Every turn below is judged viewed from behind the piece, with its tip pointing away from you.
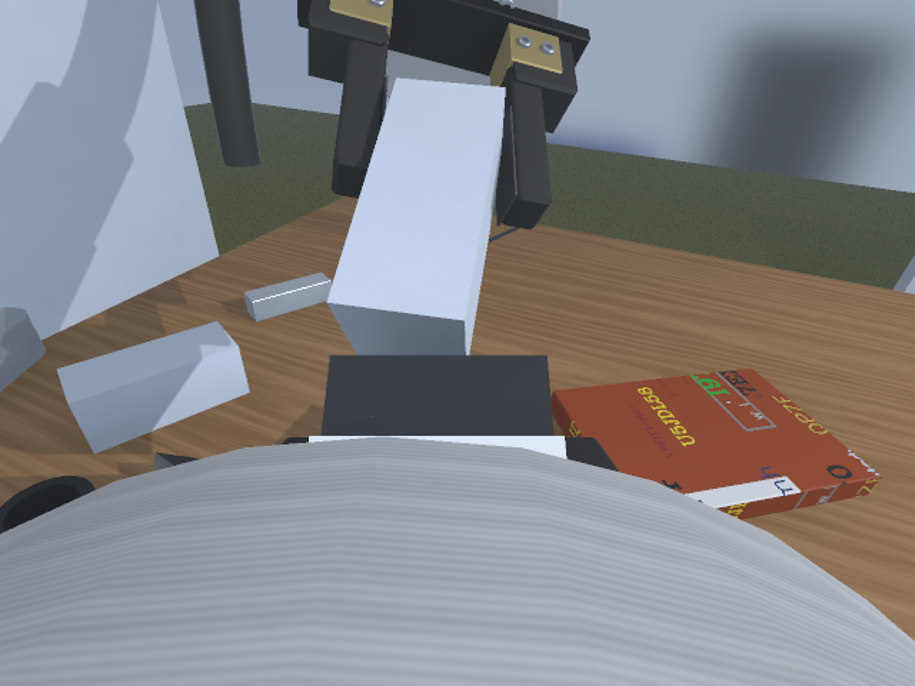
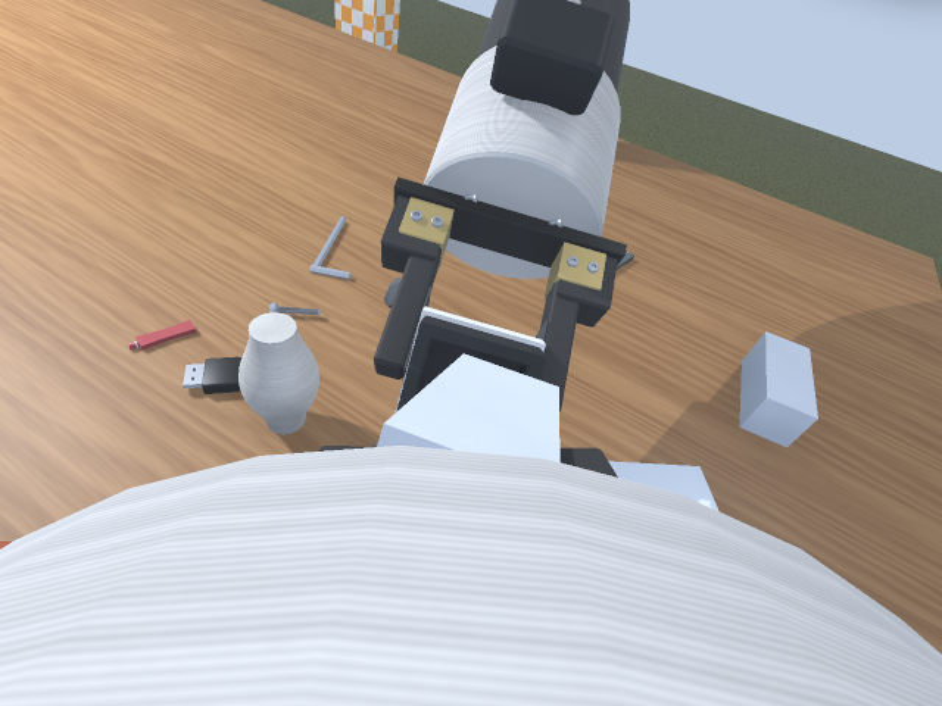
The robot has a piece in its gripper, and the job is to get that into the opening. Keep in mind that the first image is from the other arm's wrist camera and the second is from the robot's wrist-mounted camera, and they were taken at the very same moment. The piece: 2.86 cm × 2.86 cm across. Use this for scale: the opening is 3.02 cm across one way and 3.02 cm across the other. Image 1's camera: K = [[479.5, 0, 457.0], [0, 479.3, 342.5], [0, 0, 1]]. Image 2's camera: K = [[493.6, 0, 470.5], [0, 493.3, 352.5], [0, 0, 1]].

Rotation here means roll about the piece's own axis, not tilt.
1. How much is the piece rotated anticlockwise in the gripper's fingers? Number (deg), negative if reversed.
-18
